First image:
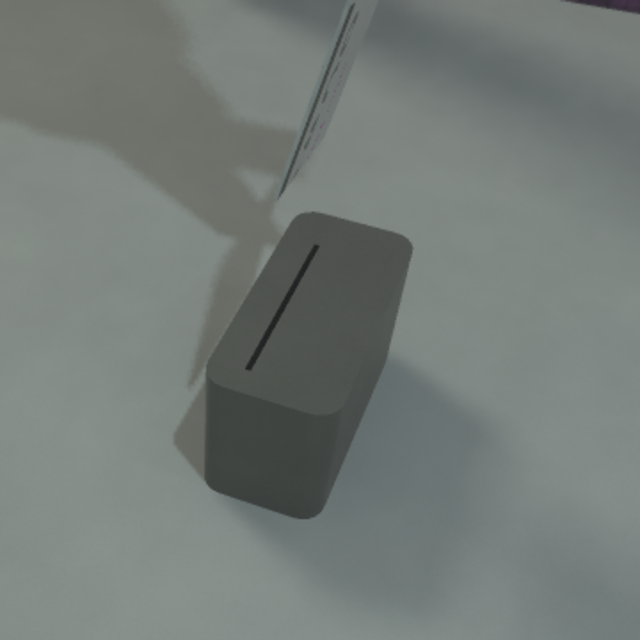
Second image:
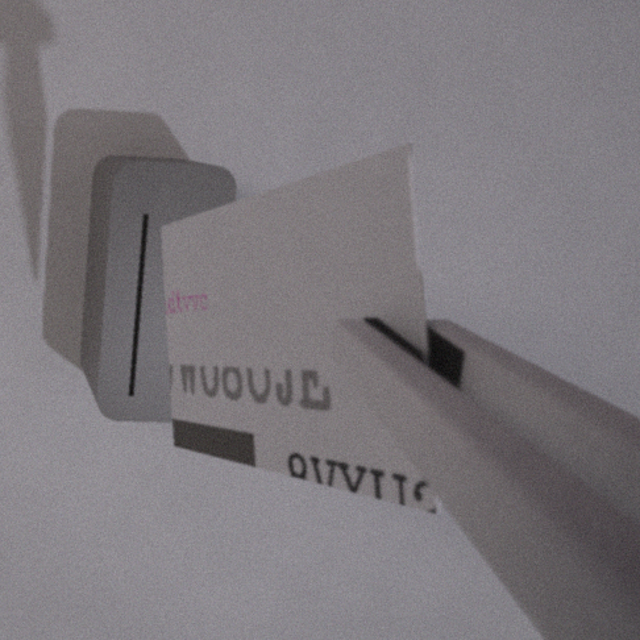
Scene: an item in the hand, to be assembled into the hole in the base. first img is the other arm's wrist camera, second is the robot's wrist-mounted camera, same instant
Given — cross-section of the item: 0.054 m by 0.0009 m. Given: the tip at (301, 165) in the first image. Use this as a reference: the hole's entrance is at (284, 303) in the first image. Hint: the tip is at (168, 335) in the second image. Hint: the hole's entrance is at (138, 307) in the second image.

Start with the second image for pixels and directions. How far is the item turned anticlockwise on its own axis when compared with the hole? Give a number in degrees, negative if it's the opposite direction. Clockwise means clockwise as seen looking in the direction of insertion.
3
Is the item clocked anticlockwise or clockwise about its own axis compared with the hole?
anticlockwise
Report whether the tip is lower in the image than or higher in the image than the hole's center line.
higher
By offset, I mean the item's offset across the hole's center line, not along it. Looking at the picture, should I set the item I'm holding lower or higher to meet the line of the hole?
lower
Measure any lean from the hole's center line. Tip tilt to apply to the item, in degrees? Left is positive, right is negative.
-12°
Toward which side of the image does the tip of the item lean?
Left
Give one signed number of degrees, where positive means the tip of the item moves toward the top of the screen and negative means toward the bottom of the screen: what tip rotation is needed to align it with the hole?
15
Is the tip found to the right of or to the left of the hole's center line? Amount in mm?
0 mm
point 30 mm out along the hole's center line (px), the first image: (295, 202)
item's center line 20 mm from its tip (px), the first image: (335, 75)
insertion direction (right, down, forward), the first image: [-0.04, 0.58, 0.81]
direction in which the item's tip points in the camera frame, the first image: [-0.32, 0.69, 0.65]
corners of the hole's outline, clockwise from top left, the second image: (142, 216), (148, 216), (134, 394), (128, 394)
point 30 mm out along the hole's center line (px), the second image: (160, 333)
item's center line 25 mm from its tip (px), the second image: (218, 333)
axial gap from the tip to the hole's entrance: 39 mm
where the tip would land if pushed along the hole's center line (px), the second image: (138, 301)
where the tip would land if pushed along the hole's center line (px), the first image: (286, 299)
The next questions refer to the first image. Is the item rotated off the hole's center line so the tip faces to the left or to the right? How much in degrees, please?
15 degrees left
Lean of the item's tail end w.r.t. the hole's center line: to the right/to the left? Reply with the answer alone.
right
